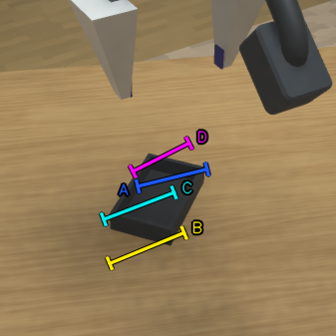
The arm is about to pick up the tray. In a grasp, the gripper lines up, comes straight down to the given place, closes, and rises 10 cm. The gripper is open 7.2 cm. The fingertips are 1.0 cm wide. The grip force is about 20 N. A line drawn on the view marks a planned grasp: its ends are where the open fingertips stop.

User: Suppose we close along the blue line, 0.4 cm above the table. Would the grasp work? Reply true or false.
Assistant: false
